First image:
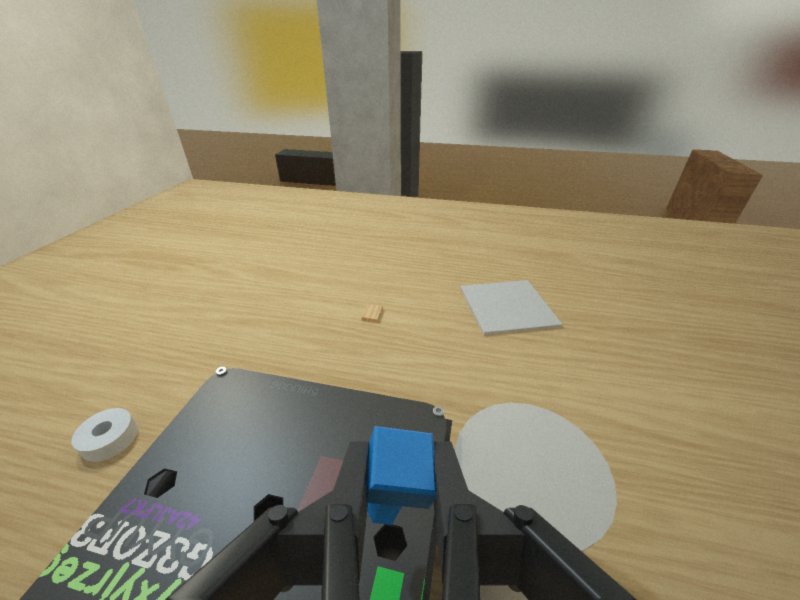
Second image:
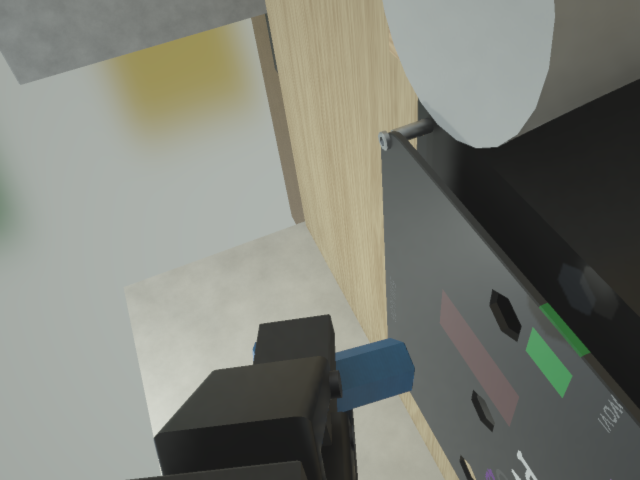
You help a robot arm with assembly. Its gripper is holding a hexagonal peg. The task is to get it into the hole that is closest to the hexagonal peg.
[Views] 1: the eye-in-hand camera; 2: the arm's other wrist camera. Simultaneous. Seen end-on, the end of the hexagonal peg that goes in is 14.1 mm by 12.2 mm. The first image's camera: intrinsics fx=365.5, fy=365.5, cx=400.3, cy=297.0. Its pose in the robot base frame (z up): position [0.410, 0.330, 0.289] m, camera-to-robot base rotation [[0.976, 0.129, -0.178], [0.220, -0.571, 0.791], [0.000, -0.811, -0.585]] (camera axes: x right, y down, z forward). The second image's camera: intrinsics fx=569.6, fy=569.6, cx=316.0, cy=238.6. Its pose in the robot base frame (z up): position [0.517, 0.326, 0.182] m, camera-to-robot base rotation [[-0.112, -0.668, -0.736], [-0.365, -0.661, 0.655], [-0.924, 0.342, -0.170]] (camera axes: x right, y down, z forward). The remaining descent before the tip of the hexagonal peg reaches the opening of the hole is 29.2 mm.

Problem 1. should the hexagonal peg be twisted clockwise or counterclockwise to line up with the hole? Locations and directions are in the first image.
clockwise
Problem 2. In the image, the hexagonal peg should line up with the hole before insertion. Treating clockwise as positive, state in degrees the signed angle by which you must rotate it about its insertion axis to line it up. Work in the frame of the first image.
+13°
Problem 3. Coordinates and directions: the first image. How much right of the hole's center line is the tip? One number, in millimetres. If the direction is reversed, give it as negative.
-2.2
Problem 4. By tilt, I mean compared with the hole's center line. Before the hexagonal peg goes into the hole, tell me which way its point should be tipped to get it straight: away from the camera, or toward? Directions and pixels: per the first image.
Toward
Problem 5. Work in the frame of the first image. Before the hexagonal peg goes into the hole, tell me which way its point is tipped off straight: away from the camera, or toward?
Away
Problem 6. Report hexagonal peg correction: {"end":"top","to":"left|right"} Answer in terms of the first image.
{"end":"top","to":"left"}
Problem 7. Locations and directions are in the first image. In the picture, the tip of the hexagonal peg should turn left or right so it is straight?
right
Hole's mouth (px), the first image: [390, 541]
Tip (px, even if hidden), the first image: [382, 506]
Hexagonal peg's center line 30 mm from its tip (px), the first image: [400, 466]
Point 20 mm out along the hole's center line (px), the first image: [389, 518]
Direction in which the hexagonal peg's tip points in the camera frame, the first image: [-0.22, 0.76, 0.61]
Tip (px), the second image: [402, 363]
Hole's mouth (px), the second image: [504, 315]
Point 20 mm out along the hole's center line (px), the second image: [435, 344]
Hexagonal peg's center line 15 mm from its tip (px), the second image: [347, 378]
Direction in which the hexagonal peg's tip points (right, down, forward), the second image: [0.93, -0.18, 0.33]
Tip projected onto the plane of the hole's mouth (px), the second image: [503, 320]
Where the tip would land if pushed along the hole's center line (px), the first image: [384, 539]
